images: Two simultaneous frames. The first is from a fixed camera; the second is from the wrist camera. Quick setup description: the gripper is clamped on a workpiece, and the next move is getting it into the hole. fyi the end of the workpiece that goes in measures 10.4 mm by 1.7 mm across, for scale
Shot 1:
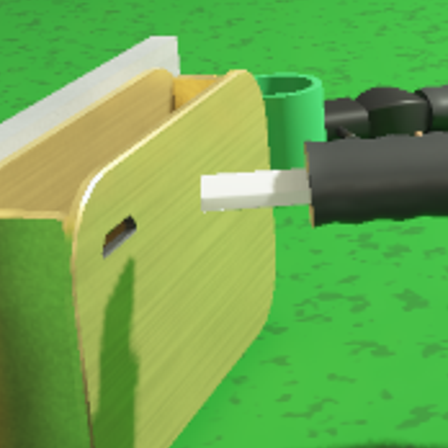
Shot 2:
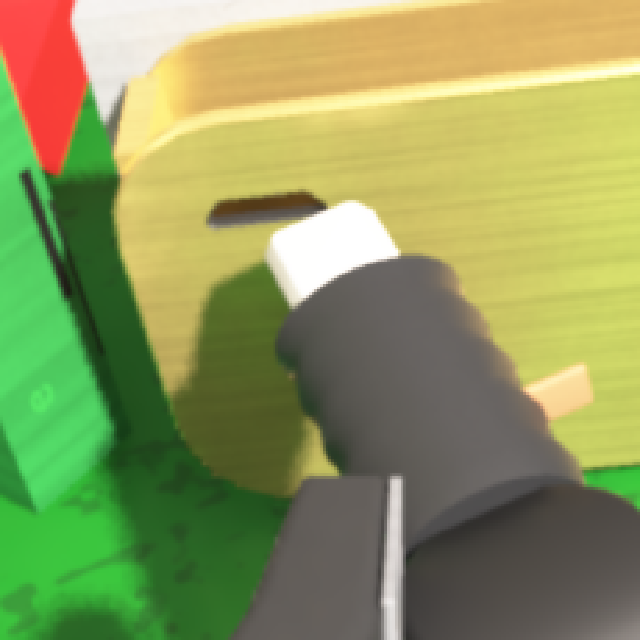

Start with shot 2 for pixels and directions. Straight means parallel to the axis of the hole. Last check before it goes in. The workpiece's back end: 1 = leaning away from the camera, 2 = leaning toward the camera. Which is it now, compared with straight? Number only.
2
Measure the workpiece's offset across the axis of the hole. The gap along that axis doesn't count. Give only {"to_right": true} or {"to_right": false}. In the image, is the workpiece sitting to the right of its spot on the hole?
{"to_right": true}
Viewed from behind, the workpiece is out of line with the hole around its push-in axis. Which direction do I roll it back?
Clockwise
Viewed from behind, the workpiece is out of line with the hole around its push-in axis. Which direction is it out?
Counterclockwise
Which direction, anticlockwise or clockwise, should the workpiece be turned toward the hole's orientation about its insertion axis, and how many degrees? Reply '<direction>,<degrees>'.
clockwise,6
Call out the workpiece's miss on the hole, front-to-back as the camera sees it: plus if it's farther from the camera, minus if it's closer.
-6 mm
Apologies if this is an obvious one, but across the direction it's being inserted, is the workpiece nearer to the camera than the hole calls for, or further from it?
nearer
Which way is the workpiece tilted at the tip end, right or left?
Left
